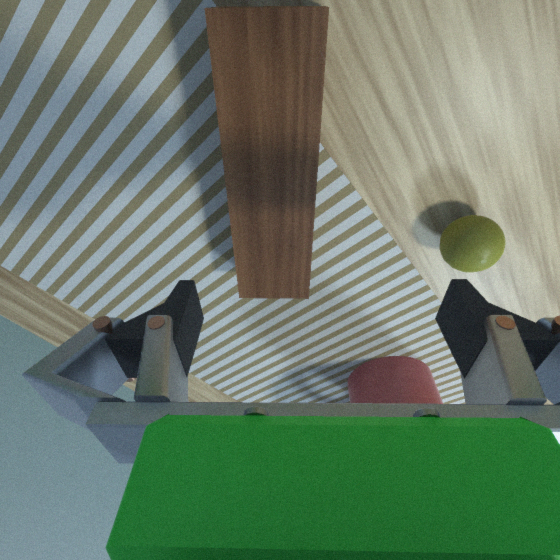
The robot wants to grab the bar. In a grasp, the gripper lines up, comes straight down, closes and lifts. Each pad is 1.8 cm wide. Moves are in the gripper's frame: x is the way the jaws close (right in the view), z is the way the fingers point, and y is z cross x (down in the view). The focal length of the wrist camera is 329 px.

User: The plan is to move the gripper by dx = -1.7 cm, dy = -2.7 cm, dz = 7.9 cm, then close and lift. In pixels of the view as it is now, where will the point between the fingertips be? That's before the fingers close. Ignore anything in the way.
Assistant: (275, 142)

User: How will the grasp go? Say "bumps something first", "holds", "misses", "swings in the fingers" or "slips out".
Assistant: holds

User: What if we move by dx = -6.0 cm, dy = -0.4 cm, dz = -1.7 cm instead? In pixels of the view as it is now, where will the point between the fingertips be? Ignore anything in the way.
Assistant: (121, 329)

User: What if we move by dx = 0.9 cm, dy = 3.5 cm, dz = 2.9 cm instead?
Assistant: (329, 311)

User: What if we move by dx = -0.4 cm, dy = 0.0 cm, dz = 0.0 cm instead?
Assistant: (309, 300)

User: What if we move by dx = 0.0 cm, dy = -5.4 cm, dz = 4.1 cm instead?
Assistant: (319, 92)

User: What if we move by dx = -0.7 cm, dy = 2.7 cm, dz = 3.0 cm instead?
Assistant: (296, 297)

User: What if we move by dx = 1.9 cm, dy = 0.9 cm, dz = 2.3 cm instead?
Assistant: (361, 275)

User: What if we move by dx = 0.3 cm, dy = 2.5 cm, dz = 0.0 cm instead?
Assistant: (322, 346)

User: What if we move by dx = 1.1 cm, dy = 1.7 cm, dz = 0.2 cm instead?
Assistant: (344, 329)
